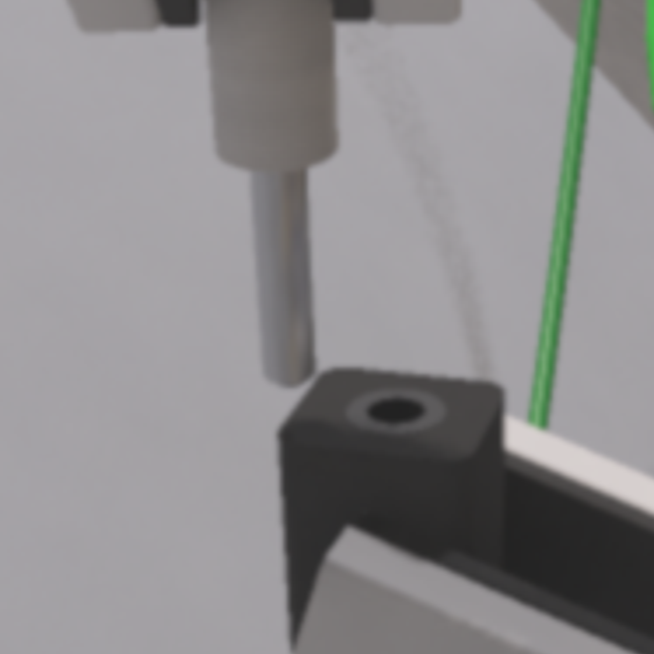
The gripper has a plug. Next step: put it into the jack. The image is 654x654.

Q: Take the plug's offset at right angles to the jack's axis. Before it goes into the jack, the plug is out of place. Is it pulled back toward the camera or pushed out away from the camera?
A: Pulled back
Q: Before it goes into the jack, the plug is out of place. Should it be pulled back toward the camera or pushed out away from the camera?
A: Pushed out
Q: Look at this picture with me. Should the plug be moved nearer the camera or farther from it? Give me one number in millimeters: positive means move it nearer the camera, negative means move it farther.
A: -2 mm
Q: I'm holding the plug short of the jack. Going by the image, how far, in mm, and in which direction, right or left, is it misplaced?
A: 8 mm, left
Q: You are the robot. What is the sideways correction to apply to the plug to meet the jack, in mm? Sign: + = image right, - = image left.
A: +8 mm
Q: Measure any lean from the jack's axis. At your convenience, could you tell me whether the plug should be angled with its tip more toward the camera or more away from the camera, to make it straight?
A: Toward
